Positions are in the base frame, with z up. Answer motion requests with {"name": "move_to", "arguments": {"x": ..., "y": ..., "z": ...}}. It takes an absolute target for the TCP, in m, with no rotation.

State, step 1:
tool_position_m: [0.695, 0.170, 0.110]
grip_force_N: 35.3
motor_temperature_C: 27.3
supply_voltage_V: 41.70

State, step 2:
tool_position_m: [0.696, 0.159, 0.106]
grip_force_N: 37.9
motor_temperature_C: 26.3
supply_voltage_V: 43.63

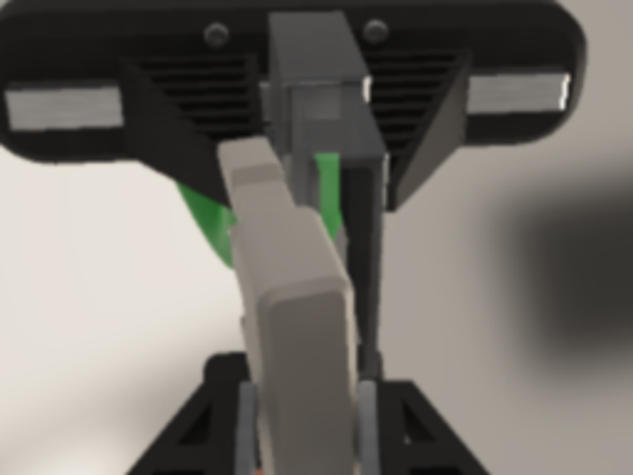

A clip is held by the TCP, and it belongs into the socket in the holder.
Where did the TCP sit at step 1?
[0.695, 0.170, 0.110]
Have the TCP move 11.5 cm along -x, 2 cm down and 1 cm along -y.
{"name": "move_to", "arguments": {"x": 0.581, "y": 0.149, "z": 0.086}}
